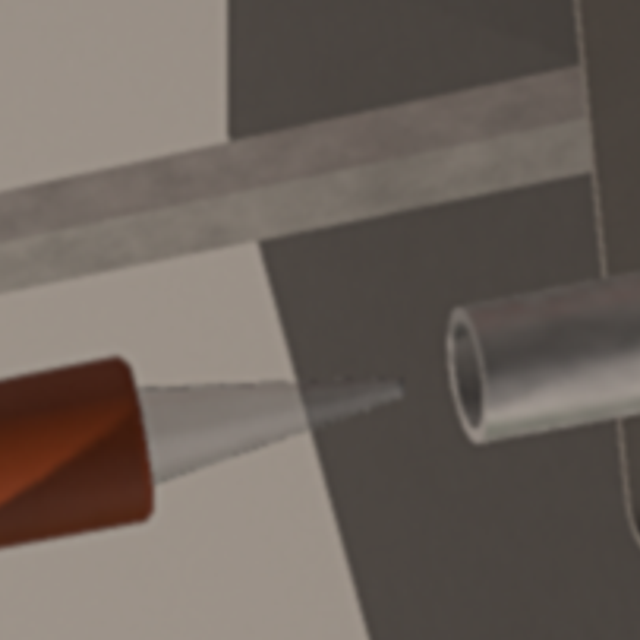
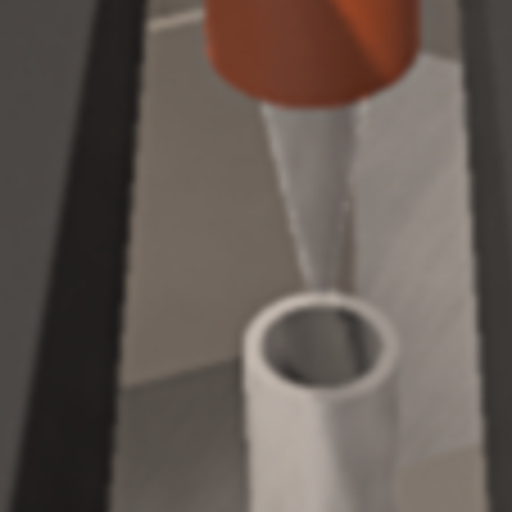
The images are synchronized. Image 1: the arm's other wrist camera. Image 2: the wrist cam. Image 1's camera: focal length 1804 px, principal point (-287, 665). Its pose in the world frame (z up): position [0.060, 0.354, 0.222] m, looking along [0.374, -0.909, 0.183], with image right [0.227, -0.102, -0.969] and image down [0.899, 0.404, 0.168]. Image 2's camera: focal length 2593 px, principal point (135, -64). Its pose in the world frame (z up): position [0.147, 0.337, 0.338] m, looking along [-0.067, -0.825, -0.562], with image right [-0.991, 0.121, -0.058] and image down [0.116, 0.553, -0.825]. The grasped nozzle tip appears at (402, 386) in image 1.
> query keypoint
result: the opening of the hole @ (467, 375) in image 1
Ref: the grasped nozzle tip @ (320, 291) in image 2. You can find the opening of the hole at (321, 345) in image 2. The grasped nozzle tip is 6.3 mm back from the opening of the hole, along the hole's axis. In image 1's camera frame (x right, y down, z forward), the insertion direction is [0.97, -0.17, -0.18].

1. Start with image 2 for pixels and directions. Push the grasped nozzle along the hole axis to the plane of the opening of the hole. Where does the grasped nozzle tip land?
(321, 344)
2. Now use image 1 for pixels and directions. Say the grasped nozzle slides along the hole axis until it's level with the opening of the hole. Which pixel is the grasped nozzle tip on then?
(466, 374)
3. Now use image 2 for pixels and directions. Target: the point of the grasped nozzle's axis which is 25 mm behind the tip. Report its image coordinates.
(313, 63)
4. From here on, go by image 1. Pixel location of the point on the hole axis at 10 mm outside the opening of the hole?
(365, 394)
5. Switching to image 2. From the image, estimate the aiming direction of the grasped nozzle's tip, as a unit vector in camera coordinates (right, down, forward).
[0.06, 0.82, 0.56]
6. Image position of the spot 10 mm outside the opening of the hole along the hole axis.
(319, 260)
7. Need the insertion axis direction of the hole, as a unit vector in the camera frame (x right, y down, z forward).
[0.06, 0.83, 0.56]
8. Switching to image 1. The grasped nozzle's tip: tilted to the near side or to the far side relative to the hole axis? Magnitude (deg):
0°
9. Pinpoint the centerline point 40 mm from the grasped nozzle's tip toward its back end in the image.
(10, 462)
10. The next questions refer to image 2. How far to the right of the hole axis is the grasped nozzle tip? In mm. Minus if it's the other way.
0
